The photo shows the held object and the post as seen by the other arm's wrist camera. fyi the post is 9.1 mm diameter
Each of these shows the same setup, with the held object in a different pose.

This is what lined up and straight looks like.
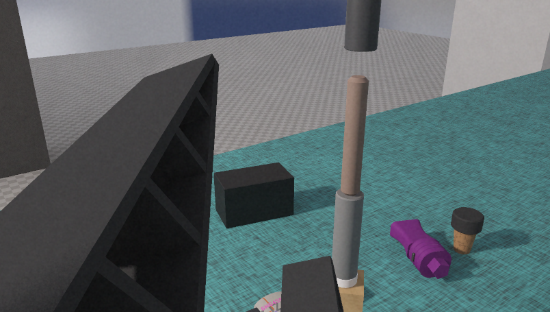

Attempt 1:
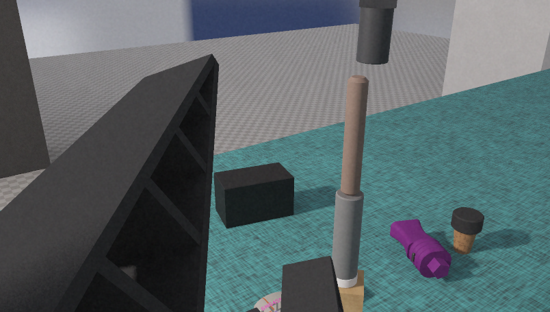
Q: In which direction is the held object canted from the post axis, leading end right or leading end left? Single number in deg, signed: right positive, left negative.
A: -1
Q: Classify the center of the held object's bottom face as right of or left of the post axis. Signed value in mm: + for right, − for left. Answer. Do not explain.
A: 5.2
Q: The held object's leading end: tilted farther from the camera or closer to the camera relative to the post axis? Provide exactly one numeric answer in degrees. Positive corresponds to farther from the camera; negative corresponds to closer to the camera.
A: 0
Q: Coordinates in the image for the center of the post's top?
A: (358, 76)

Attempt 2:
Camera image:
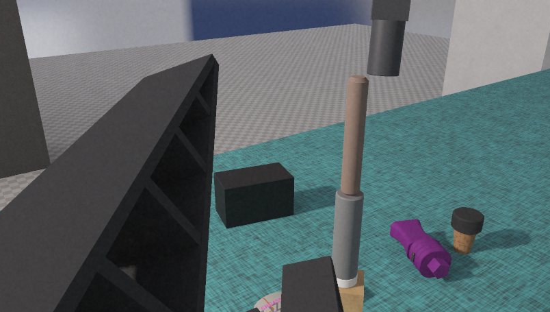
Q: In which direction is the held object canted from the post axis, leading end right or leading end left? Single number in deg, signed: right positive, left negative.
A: -1
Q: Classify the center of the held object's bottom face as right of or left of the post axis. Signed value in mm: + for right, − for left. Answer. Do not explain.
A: 10.1
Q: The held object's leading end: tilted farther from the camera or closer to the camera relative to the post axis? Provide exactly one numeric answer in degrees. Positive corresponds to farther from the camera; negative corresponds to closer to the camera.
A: -7
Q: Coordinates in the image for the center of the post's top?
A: (358, 76)

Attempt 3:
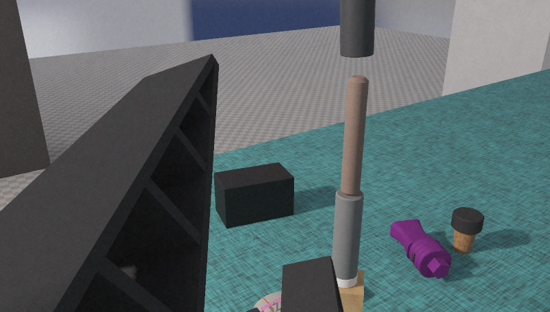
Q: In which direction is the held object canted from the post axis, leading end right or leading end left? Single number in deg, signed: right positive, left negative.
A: 3
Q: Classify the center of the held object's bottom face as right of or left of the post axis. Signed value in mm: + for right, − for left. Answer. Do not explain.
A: -1.3
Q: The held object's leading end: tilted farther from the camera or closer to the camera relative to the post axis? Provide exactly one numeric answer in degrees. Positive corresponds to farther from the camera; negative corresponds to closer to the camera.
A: 0
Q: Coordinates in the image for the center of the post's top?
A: (358, 76)

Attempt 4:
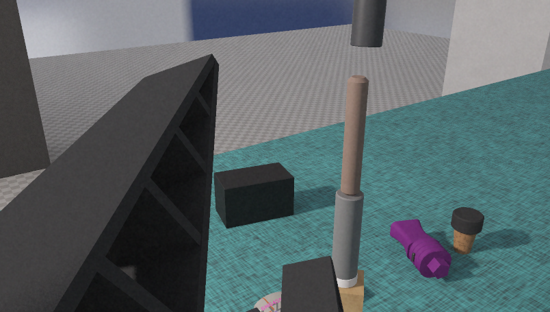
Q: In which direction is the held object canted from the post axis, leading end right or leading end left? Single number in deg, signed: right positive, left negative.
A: -1
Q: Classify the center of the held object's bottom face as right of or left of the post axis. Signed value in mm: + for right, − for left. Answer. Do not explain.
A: 2.2
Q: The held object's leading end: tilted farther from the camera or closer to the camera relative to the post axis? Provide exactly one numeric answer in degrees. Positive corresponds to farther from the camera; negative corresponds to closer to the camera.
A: -6
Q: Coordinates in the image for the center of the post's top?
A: (358, 76)

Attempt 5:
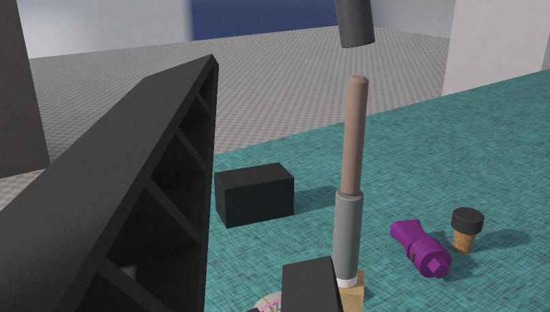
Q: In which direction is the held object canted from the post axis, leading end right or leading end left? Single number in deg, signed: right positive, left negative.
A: 12
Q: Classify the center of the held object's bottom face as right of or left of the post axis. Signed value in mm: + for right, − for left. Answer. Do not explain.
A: -1.1
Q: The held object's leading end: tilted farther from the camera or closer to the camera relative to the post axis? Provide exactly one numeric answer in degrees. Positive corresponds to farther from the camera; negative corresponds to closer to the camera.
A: -4
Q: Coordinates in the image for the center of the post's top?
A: (358, 76)

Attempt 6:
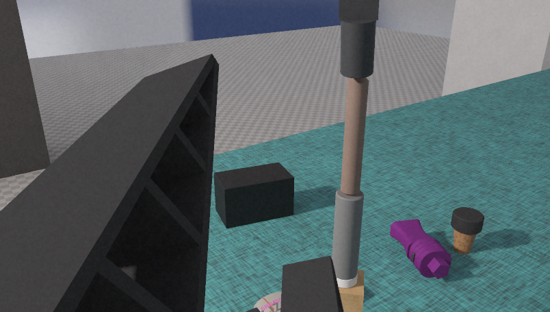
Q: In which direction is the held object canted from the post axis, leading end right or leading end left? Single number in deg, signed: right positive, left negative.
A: 2
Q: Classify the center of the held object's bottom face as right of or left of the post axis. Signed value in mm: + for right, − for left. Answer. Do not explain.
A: -0.9
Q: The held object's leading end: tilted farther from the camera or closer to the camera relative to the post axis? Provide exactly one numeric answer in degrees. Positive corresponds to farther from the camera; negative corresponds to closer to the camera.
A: 9
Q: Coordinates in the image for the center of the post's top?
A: (358, 76)

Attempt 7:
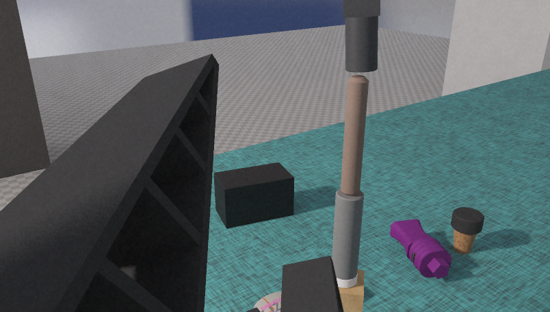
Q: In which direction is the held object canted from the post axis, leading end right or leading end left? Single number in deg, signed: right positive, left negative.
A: 4
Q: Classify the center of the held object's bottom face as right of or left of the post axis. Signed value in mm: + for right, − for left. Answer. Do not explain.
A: 1.0
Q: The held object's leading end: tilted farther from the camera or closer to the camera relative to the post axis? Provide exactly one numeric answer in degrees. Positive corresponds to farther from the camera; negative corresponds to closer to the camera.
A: -3
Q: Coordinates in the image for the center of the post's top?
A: (358, 76)
